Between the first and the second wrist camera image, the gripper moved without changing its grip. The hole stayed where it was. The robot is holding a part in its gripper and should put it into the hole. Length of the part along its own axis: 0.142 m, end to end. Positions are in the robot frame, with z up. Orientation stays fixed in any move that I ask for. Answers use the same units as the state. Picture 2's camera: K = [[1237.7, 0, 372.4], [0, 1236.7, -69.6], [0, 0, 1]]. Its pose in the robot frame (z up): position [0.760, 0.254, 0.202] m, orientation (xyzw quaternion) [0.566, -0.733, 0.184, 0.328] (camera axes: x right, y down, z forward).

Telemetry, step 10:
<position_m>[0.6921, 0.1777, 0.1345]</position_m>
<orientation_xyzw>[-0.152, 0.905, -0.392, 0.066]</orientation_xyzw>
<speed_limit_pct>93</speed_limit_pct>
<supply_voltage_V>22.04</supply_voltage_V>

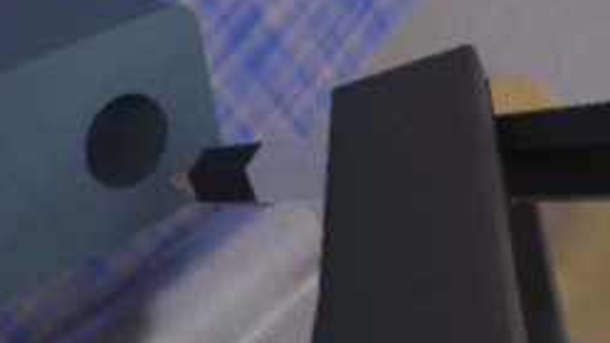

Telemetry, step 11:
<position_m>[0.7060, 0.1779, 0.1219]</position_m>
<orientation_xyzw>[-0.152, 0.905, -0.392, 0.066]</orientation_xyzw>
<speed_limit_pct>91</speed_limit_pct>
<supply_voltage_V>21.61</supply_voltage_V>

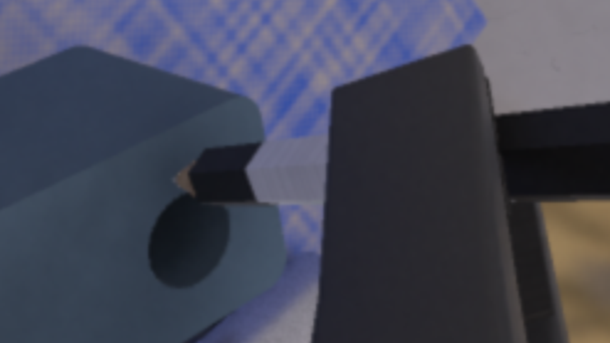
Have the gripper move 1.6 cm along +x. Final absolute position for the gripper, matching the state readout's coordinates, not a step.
[0.7220, 0.1779, 0.1219]

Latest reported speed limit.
91%
